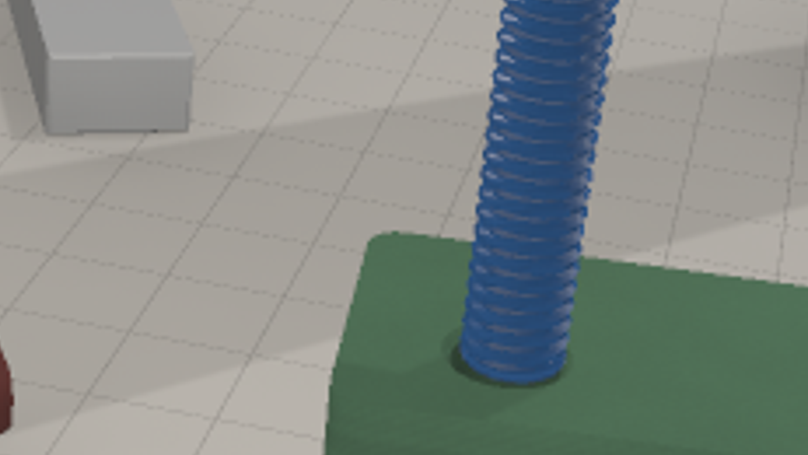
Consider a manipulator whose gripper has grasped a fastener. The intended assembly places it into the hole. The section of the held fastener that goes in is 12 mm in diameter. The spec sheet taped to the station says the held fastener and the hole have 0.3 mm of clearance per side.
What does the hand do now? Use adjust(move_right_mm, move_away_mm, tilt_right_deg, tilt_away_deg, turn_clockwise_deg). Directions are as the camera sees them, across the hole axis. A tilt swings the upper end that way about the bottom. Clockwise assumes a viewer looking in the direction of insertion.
adjust(-0.6, 2.1, 0, 2, 0)
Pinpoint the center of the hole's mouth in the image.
(506, 354)
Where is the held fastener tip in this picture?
(512, 356)
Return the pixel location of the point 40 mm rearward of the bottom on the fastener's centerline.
(556, 23)
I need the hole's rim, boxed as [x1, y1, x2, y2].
[450, 326, 562, 383]
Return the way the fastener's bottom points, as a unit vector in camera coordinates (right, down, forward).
[-0.11, 0.90, 0.43]
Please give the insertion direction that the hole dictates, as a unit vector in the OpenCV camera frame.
[-0.11, 0.91, 0.40]
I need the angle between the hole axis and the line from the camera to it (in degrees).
60°
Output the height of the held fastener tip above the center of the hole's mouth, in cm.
0.10 cm
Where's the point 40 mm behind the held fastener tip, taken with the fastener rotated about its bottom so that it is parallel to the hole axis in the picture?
(556, 18)
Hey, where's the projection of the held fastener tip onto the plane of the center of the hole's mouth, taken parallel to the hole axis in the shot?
(511, 364)
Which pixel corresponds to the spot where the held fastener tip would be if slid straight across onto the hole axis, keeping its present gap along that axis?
(507, 346)
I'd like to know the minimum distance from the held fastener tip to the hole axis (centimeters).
0.21 cm
